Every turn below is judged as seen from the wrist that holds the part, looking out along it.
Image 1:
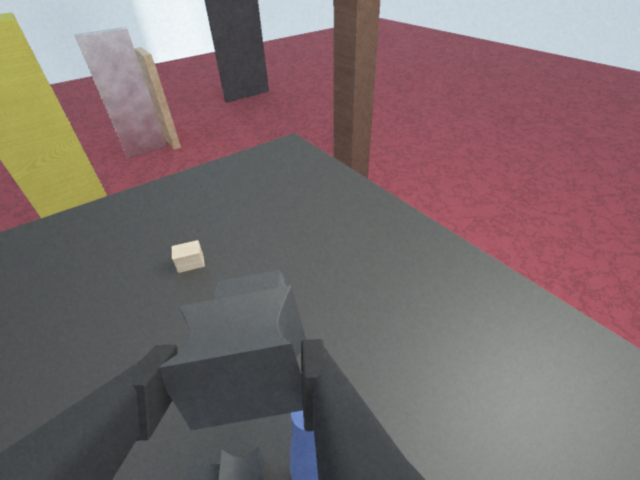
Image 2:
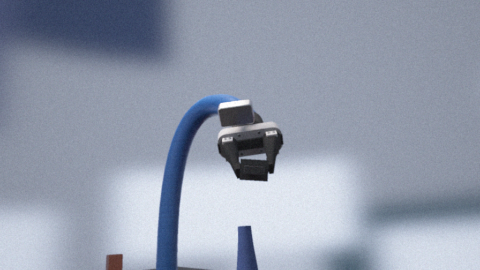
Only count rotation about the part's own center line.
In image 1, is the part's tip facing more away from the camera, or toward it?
away
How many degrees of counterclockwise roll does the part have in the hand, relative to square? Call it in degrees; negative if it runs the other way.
11
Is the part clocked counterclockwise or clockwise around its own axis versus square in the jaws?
counterclockwise
